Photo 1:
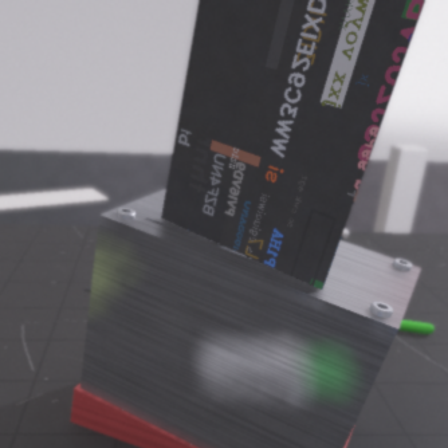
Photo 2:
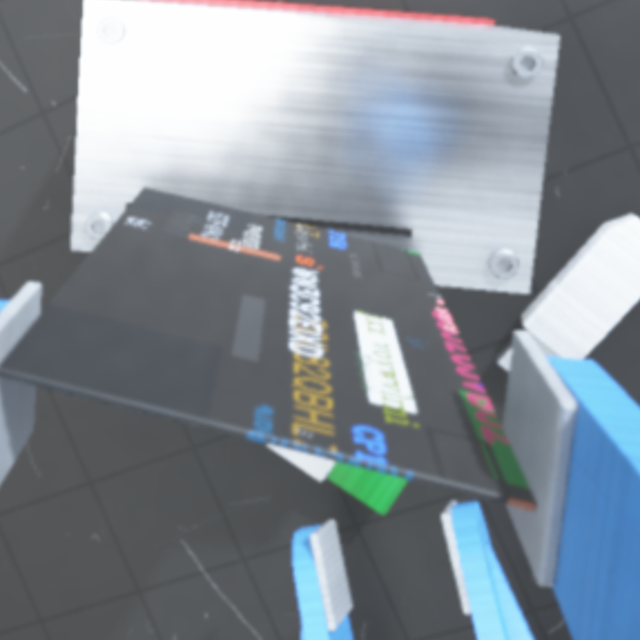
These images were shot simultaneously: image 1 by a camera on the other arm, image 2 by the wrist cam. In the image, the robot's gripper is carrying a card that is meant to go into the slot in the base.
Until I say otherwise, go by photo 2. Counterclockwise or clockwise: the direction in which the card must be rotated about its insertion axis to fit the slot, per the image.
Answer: counterclockwise
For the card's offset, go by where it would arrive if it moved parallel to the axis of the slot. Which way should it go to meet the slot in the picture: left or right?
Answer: Left
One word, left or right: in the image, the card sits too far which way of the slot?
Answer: right
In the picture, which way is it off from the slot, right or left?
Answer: right
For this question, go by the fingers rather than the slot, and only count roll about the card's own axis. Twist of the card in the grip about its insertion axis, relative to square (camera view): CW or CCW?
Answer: CW
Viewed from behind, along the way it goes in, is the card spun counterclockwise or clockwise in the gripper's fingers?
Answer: clockwise
